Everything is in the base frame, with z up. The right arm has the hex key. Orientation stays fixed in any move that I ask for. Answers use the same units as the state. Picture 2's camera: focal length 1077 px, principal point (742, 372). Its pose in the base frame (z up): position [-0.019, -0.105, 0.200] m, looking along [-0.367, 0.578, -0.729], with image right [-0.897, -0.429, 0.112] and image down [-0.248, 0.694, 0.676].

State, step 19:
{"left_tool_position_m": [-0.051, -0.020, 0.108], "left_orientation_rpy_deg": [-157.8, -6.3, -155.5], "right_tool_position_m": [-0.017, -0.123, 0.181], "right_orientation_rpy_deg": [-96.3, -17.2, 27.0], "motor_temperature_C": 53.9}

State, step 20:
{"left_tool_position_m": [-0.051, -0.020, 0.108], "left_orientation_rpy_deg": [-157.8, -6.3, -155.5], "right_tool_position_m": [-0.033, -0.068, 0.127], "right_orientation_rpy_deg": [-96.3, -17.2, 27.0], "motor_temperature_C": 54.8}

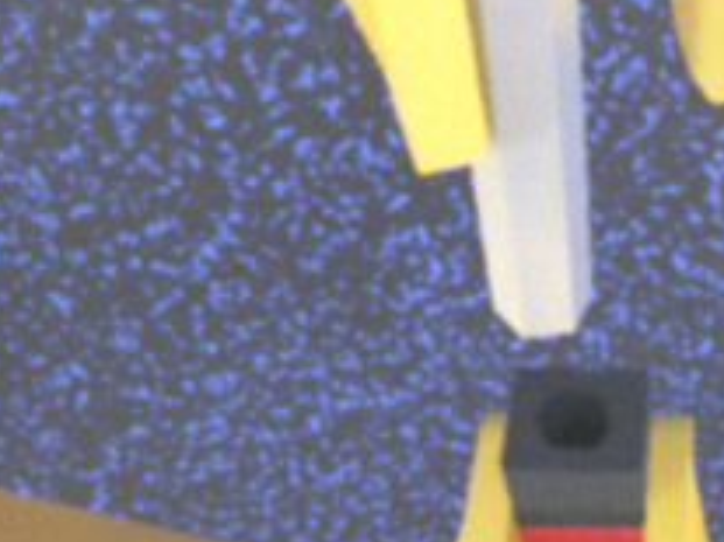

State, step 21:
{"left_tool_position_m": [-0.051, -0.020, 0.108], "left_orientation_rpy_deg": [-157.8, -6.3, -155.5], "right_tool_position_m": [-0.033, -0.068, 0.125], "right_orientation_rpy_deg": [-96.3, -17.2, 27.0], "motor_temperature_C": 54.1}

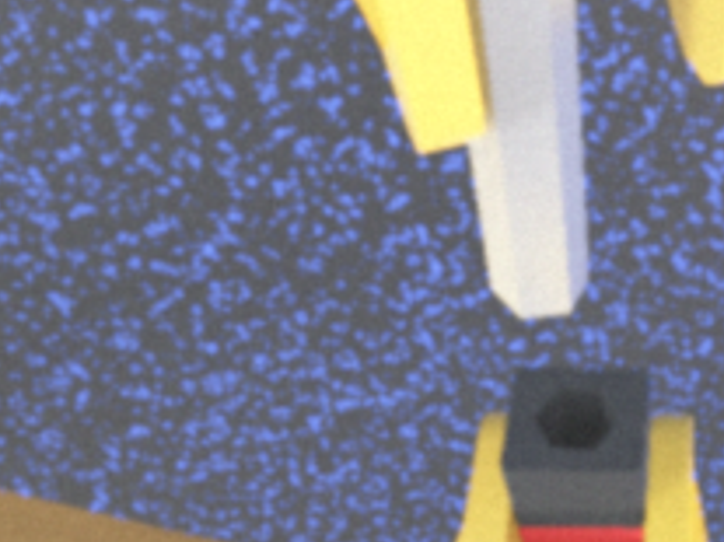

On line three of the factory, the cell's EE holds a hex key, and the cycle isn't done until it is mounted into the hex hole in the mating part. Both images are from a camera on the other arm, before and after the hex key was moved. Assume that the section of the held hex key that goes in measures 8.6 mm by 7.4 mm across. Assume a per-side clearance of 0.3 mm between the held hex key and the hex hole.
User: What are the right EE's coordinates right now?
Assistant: [-0.033, -0.068, 0.125]
